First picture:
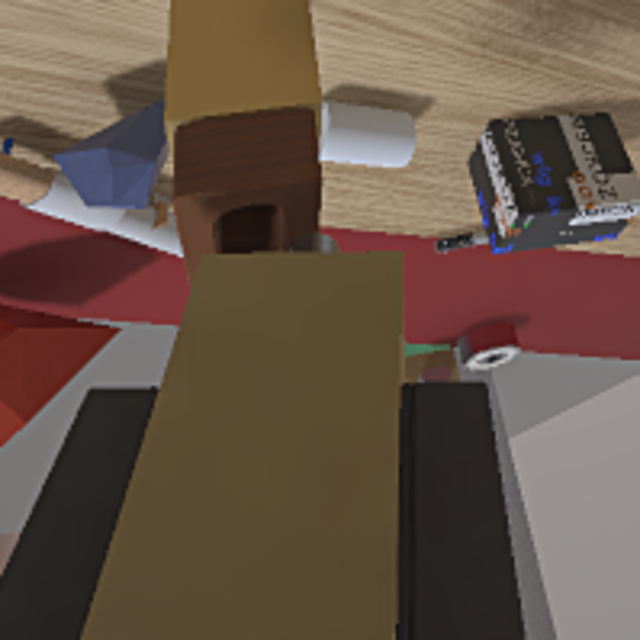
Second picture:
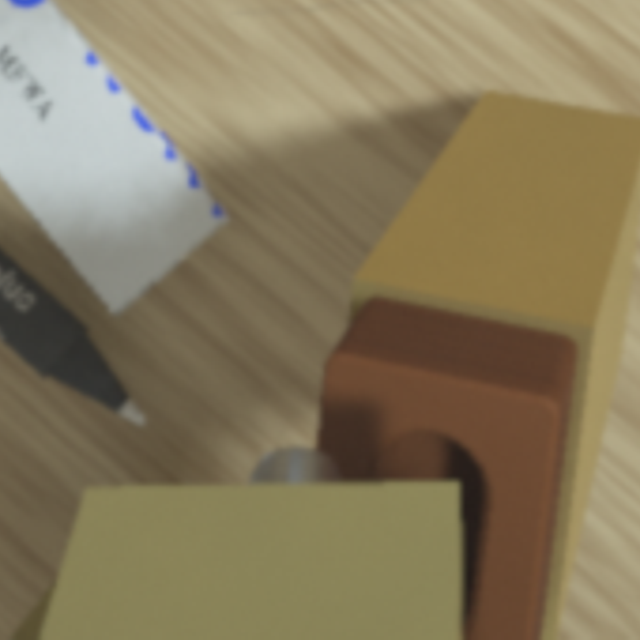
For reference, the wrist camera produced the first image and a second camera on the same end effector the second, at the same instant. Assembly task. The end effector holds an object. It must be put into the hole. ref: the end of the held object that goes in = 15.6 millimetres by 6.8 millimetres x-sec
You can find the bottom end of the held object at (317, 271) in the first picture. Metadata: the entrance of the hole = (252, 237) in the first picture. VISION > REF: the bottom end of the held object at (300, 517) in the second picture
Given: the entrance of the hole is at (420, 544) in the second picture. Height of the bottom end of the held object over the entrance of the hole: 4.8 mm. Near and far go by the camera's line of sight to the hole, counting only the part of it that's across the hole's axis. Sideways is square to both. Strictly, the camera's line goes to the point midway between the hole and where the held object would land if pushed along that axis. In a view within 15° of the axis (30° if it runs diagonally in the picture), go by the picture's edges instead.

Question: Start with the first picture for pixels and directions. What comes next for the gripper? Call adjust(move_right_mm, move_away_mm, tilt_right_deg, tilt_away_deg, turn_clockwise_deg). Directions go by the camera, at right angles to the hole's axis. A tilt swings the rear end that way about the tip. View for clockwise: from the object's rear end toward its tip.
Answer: adjust(-8.5, -3.5, 13, 18, 5)
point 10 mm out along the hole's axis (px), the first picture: (255, 314)
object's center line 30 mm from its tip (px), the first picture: (280, 525)
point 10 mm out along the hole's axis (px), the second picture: (385, 631)
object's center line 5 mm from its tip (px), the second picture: (291, 578)
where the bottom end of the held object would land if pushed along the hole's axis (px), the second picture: (320, 481)
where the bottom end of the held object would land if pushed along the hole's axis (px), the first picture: (313, 237)
